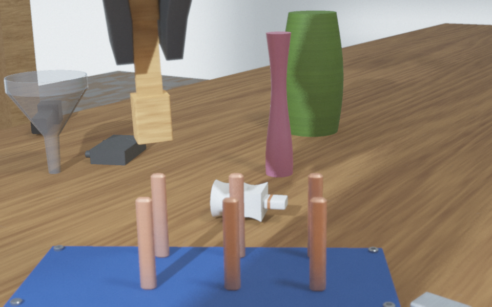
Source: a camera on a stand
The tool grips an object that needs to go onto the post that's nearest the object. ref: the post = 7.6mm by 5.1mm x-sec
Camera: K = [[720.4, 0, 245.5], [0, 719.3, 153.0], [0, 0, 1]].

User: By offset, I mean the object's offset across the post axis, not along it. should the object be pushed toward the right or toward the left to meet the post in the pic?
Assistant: toward the right
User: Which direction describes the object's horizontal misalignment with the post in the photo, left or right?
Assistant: Left
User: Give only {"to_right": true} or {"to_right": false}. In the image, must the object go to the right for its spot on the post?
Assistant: {"to_right": true}
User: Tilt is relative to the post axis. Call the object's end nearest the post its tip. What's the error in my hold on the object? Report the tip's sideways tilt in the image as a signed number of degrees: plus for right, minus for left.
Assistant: 2°
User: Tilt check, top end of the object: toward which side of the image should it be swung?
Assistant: Right
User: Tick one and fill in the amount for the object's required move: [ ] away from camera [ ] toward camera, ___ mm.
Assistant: Away from camera, 5.9 mm
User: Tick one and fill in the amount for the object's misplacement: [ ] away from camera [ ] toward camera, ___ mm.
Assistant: Toward camera, 5.9 mm
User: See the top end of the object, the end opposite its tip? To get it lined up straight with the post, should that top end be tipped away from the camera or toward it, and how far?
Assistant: Away from the camera, 3 degrees.
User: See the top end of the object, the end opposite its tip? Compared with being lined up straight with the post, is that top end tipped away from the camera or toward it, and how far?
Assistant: Toward the camera, 3 degrees.
